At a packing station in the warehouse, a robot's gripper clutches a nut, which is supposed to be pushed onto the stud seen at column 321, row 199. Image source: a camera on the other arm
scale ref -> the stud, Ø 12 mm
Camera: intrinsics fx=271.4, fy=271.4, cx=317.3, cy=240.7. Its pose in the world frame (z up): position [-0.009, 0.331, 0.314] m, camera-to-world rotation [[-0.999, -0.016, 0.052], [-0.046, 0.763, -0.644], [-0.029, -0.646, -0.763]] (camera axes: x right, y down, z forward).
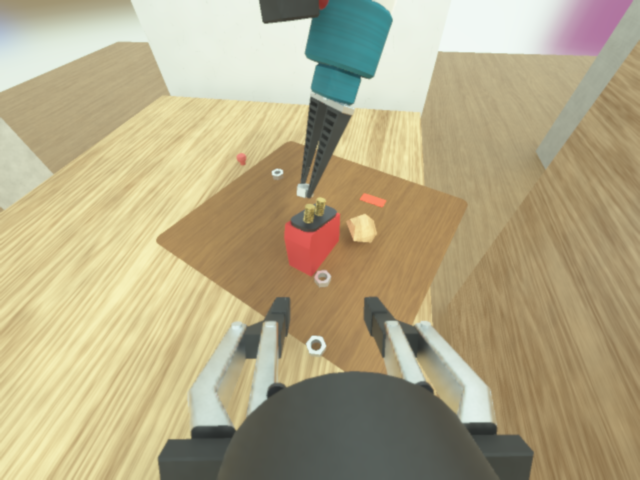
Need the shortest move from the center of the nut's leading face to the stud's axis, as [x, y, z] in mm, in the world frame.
[-20.0, -7.9, -5.6]

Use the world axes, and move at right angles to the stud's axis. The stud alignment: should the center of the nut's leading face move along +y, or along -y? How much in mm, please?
Hard to tell from this view: probably between 12 mm -y and 1 mm +y. A closer look or another angle would help.

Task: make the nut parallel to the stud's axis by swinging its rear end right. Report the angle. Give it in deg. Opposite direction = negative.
2

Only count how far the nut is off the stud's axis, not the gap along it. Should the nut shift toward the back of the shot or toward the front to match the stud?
Toward the back

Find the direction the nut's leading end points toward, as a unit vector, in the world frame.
[0.12, 0.35, -0.93]

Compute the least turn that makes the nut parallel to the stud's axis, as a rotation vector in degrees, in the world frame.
[-5, -2, -1]

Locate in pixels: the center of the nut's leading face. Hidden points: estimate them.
(305, 194)

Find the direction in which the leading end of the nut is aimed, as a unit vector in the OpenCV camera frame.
[-0.11, 0.87, 0.49]

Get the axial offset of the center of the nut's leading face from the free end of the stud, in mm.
7 mm

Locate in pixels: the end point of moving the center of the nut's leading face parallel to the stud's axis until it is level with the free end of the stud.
(304, 200)
